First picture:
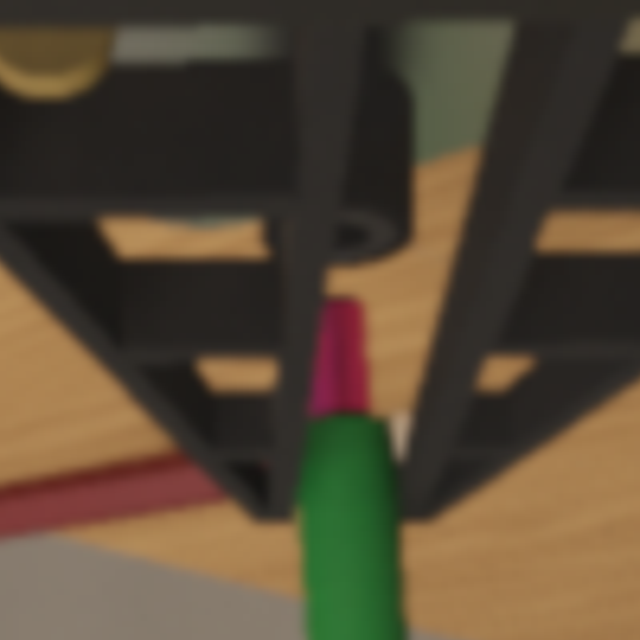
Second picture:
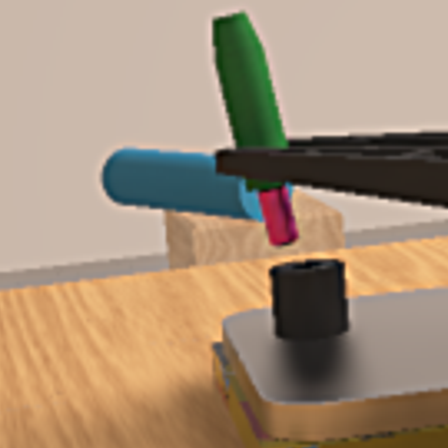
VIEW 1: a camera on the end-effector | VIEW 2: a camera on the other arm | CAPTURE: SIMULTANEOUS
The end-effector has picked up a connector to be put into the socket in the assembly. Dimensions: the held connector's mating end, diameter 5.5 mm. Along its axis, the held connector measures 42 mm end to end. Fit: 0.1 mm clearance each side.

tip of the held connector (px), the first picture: [333, 299]
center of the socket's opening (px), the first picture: [337, 236]
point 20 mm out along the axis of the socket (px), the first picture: [340, 464]
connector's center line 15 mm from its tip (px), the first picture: [345, 470]
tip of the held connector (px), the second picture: [285, 244]
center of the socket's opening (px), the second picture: [306, 265]
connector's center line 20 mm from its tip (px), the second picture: [258, 136]
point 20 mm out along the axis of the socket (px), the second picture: [297, 154]
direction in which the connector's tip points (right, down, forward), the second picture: [0.22, 0.97, 0.13]
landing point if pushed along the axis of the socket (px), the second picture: [287, 265]
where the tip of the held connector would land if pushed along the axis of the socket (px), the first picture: [333, 257]

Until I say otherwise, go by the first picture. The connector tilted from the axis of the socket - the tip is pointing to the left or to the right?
left

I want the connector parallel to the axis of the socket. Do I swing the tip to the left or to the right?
right

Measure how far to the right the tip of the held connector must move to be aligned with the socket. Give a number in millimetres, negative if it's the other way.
0.4

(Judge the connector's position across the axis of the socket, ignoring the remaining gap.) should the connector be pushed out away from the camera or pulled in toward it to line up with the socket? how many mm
pulled in toward the camera, 4.0 mm

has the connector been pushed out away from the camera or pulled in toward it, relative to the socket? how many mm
pushed out away from the camera, 4.0 mm

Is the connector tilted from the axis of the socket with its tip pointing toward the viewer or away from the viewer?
toward

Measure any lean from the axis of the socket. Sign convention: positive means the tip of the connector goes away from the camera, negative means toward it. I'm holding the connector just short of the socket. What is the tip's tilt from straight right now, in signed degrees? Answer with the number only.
-8

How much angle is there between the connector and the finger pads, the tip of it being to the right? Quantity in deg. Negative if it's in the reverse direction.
-4

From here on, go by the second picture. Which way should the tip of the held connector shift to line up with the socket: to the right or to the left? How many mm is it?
3.4 mm right
